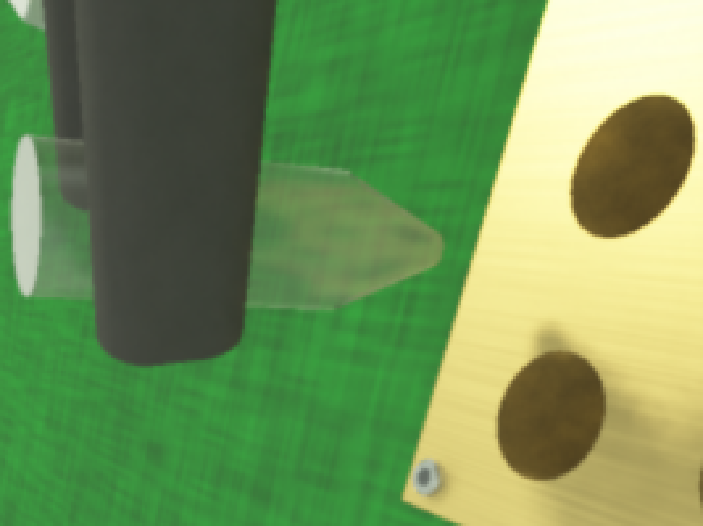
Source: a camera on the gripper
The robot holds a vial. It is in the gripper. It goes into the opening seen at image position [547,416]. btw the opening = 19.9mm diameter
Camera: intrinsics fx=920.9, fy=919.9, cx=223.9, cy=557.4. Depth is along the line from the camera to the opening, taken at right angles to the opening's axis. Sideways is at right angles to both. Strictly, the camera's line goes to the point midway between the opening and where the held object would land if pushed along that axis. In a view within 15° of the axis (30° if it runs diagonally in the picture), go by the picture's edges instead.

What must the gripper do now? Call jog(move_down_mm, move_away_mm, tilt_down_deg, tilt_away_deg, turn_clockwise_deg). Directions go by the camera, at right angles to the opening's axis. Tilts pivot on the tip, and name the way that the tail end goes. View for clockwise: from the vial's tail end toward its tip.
jog(18.7, -19.2, -11, -7, 0)
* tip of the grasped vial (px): [433, 249]
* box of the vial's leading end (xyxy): [424, 232, 443, 265]
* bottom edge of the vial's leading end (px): [431, 265]
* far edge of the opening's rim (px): [501, 399]
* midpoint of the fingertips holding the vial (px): [145, 254]
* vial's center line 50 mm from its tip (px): [117, 224]
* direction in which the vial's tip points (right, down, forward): [0.92, -0.06, 0.38]
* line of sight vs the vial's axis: 56°
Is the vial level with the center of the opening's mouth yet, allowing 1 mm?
no
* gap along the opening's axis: 15.4 mm
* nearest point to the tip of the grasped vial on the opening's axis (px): [477, 400]
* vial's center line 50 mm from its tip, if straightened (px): [144, 149]
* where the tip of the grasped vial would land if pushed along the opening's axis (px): [501, 272]
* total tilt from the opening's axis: 13°
